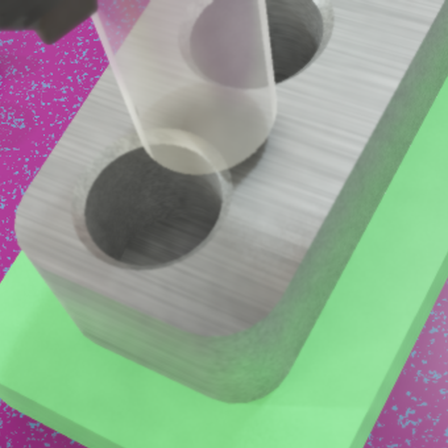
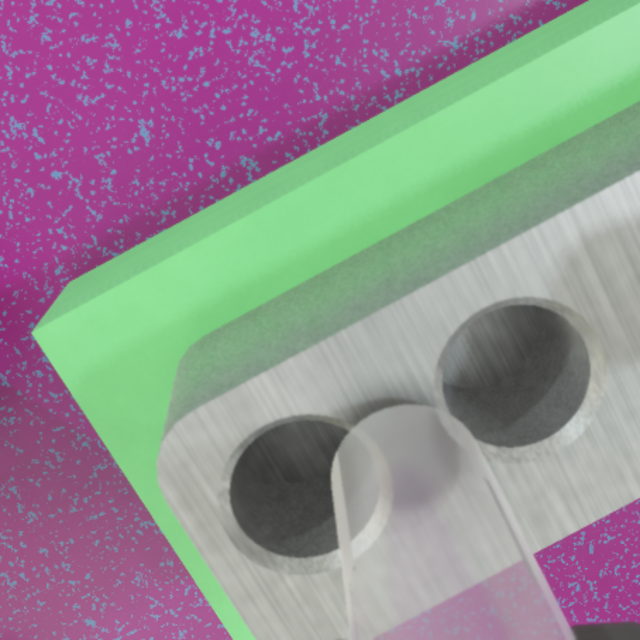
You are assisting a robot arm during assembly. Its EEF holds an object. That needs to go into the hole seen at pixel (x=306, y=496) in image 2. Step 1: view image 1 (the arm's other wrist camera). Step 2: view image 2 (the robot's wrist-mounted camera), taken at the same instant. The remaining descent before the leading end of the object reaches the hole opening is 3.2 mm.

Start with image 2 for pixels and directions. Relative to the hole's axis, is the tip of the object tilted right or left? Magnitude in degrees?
right, 2°
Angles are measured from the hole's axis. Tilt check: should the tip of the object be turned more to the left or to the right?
left
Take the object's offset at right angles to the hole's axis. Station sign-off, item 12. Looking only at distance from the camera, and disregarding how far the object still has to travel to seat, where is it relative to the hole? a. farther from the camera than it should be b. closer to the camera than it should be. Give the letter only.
b
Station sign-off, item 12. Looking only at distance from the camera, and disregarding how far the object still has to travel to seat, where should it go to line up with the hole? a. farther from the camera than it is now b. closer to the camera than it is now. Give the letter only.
a
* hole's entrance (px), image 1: [150, 197]
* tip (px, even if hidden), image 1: [206, 116]
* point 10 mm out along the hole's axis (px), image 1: [138, 163]
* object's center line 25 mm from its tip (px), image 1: [180, 11]
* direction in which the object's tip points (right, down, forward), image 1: [0.22, 0.30, 0.93]
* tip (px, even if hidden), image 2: [406, 472]
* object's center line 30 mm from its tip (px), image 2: [442, 591]
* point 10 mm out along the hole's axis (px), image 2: [310, 530]
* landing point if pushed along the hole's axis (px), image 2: [403, 463]
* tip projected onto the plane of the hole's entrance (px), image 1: [209, 128]
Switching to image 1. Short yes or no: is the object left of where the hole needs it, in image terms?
No
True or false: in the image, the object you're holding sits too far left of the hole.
False
